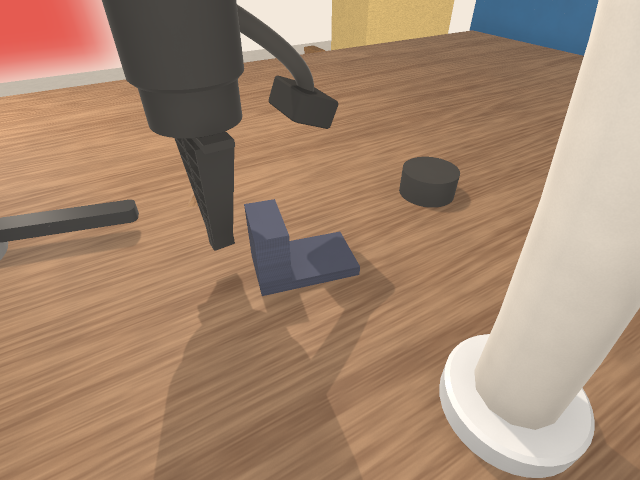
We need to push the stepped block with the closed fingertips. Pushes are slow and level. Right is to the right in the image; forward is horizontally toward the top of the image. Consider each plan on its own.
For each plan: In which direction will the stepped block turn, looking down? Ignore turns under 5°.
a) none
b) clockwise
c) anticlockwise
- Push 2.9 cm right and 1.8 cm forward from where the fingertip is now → b
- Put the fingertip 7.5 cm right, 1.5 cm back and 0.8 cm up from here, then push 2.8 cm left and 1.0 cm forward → b
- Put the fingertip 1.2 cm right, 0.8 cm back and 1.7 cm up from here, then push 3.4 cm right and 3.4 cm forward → b
